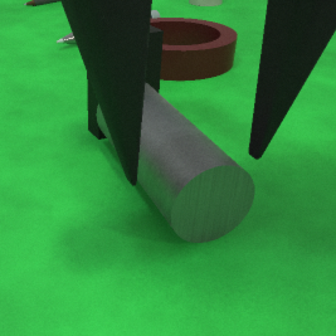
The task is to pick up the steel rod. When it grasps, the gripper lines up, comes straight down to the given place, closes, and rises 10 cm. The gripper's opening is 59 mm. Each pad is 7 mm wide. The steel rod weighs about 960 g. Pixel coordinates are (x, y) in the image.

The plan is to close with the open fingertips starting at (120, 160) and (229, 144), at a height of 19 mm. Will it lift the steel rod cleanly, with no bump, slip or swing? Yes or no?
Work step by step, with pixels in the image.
Way in: clear.
The fingers overlap it by 20 mm from their tips.
Width at the pads: 38 mm
Once gripped, the pads press on it head-on.
Weight: about 960 g
Center of mass: (163, 150), 4 mm horizontally from the middle of where it's gripped
The pads can hold that.
Answer: Yes
